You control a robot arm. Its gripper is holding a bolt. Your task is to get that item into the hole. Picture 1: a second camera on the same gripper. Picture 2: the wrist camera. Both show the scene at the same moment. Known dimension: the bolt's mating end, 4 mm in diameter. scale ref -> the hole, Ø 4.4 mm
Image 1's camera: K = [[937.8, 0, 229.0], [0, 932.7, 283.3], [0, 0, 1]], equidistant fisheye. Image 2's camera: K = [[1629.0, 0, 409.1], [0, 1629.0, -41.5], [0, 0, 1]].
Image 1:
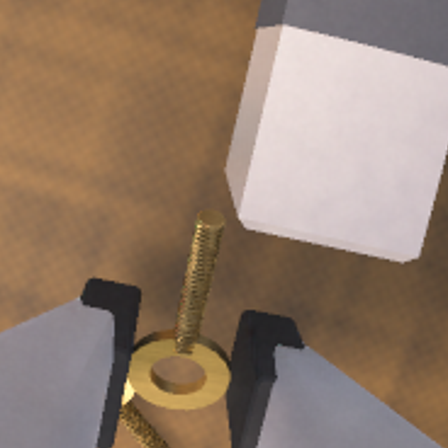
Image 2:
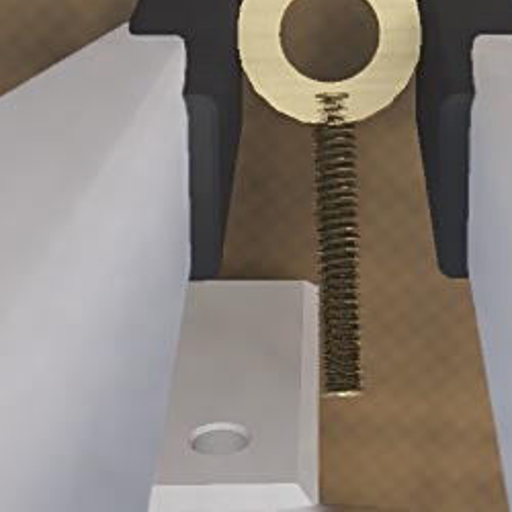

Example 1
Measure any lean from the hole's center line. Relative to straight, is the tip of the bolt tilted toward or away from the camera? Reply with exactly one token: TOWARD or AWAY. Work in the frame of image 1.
TOWARD

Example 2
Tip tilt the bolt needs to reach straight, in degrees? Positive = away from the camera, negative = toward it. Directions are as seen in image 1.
+27°

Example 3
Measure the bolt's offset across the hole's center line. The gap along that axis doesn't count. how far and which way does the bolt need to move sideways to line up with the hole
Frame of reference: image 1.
10.4 mm right

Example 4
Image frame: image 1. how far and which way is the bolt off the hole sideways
10.4 mm left

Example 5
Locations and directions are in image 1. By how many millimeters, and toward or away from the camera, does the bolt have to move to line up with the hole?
2.8 mm toward the camera.
